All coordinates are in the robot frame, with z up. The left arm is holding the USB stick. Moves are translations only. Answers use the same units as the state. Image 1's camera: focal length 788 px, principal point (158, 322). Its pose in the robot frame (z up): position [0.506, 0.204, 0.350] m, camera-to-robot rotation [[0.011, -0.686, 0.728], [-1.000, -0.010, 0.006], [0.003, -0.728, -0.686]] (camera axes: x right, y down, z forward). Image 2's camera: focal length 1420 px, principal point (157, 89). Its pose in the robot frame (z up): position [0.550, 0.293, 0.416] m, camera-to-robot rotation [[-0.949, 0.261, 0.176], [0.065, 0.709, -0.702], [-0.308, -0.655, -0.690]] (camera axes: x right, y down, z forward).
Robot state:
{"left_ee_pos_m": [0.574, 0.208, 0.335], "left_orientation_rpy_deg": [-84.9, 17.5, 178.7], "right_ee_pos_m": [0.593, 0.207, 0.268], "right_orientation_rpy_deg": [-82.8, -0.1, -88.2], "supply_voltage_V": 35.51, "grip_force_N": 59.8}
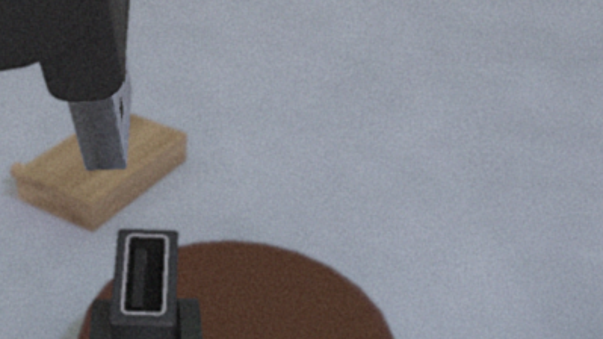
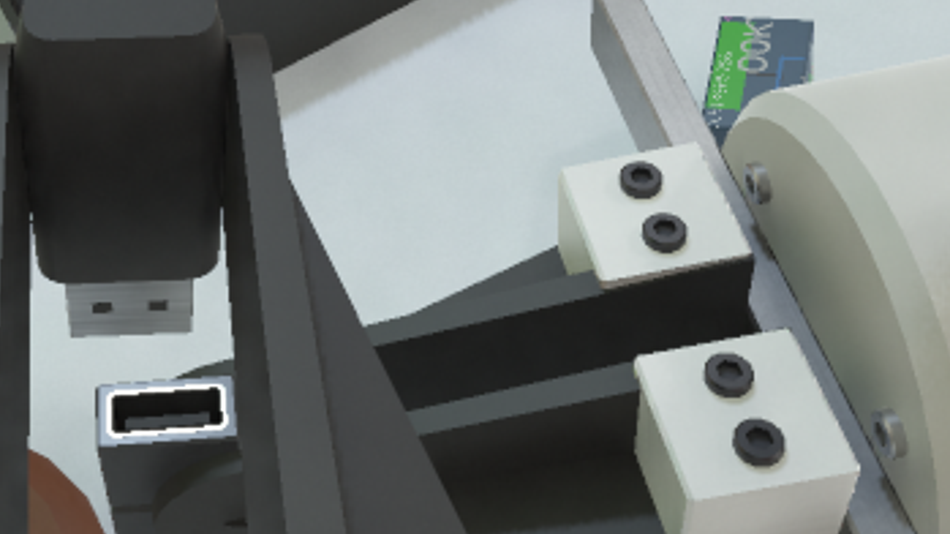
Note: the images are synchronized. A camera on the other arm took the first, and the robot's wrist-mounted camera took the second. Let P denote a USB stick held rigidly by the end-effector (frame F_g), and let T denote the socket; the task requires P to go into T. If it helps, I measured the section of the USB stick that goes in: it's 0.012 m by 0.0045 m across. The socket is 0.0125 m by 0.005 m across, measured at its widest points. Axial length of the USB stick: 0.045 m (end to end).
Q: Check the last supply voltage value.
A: 35.51 V
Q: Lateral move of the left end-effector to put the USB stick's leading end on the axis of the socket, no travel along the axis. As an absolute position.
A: [0.572, 0.204, 0.335]
